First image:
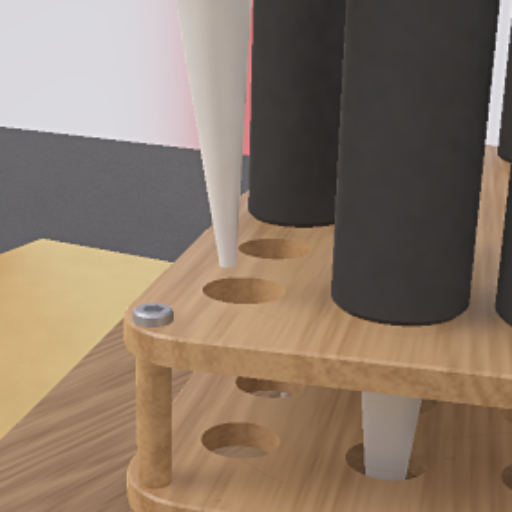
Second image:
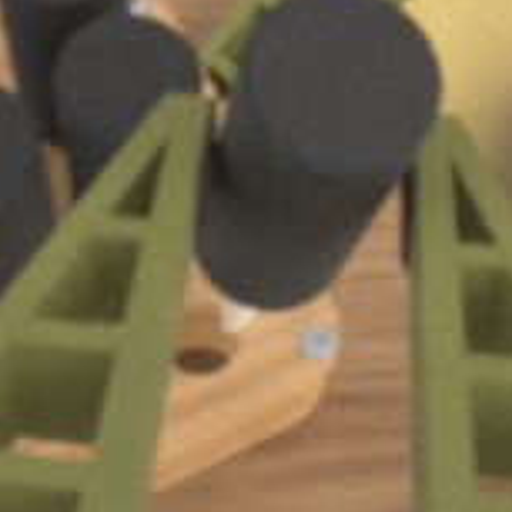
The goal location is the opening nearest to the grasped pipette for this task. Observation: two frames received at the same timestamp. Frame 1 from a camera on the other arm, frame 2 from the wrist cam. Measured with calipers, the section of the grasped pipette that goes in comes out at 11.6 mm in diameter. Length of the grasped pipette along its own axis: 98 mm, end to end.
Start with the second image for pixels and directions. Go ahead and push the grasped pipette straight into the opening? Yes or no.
No. Tilt the grasped pipette's tail end 4 degrees left, pivoting on its leading end. Move the grasped pipette 4.4 mm left and 1.2 mm towards the camera. Then push it straight in.
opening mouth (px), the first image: [243, 290]
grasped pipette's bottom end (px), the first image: [228, 264]
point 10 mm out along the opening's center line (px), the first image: [245, 225]
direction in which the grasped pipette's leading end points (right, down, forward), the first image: [0.07, 0.93, 0.36]
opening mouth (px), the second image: [199, 338]
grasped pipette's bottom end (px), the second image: [230, 325]
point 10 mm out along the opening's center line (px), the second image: [201, 321]
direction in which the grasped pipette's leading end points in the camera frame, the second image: [-0.16, 0.51, 0.84]
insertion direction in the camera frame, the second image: [-0.09, 0.54, 0.84]
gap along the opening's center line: 5.1 mm
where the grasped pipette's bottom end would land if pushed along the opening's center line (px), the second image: [228, 334]
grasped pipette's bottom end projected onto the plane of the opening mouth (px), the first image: [227, 298]
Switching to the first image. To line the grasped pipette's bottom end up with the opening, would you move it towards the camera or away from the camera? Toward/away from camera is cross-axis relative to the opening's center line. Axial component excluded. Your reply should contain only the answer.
away
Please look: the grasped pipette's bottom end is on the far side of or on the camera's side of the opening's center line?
camera's side
